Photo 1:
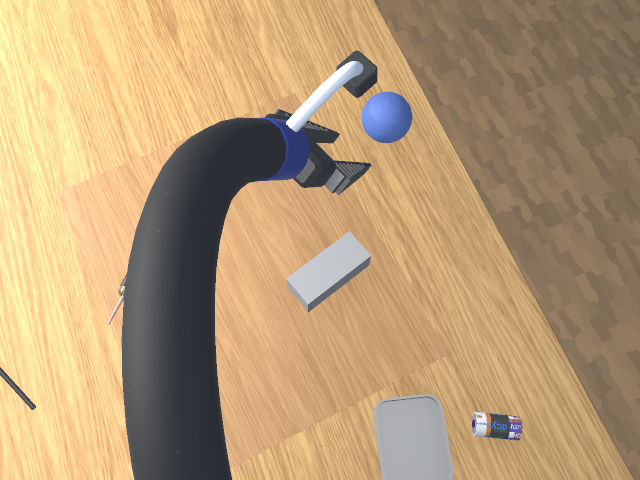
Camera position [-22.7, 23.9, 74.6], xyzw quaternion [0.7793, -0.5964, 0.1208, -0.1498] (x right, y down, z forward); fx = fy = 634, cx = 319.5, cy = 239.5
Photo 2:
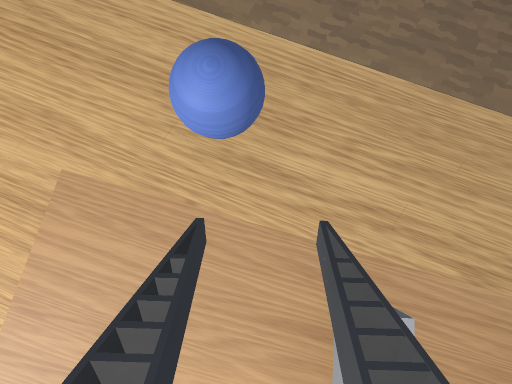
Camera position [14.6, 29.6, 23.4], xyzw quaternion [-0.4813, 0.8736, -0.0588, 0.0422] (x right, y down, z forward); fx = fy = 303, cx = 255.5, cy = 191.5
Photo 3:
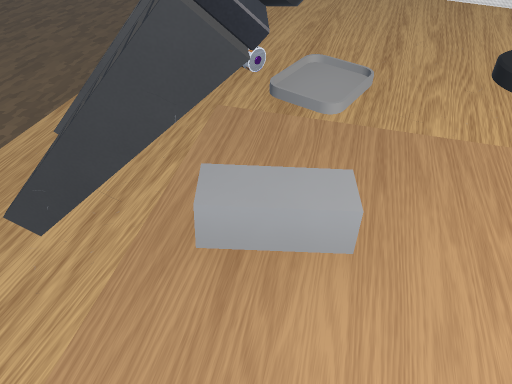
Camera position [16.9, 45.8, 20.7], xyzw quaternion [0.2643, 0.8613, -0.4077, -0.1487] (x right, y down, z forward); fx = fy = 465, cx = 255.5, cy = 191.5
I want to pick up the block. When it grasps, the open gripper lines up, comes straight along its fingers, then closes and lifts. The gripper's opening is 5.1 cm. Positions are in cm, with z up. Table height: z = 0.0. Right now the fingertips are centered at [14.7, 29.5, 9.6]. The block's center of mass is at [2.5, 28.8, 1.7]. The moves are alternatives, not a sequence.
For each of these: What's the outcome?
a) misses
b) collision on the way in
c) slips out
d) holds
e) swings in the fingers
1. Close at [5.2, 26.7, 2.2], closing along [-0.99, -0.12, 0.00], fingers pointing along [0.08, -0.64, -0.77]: b
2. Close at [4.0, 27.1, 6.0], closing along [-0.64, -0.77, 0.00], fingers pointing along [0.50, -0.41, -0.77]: a
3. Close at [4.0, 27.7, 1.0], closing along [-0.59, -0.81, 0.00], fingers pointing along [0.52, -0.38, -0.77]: d
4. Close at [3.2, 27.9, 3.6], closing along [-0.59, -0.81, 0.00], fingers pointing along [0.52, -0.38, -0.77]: d
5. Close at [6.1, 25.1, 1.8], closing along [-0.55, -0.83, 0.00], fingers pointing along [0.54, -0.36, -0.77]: b
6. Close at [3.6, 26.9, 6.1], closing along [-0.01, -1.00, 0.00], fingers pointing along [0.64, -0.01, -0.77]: a
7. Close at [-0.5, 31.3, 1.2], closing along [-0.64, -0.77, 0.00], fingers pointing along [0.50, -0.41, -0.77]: d
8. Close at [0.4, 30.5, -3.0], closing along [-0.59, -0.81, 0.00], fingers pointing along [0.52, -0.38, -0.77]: b
